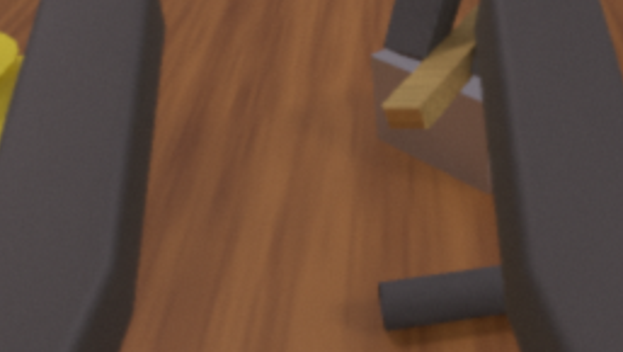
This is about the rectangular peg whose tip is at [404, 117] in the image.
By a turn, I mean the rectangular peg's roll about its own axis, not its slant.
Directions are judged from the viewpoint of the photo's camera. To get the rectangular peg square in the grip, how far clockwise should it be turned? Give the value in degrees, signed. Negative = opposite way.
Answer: 19.1

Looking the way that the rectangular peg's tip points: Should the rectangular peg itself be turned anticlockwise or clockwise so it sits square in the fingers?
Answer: Anticlockwise

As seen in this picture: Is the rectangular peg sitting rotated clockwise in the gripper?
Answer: No
